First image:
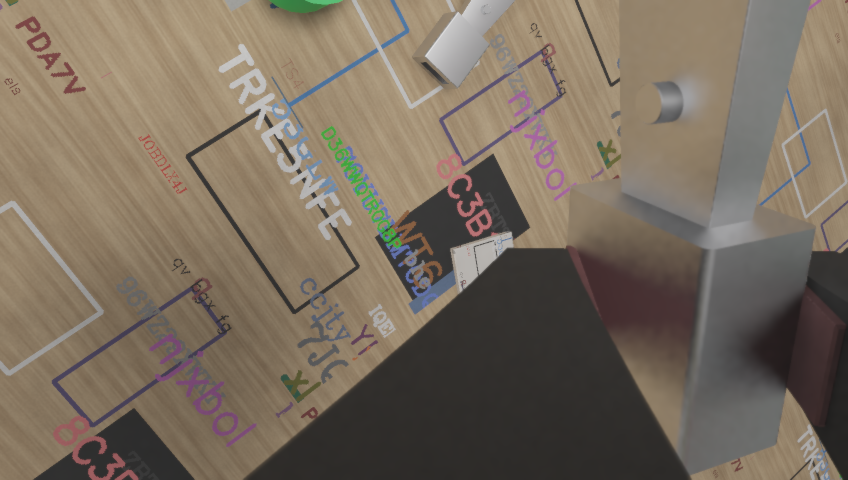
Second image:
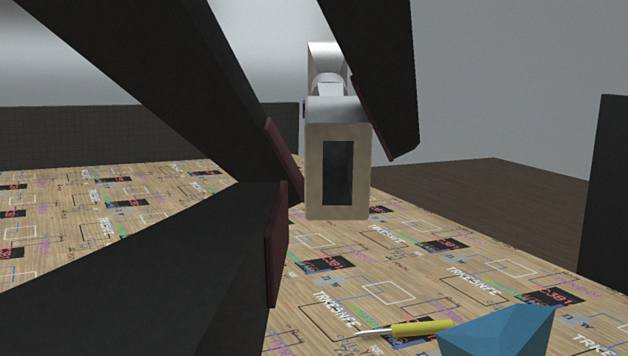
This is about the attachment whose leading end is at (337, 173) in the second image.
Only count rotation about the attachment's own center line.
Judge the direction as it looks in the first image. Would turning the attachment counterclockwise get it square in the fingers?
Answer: no
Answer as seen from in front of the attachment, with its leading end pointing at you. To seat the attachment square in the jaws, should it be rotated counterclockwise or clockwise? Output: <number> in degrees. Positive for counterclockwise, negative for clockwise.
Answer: 27.2
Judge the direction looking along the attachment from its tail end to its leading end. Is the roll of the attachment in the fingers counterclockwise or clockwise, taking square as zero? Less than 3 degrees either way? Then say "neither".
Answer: counterclockwise
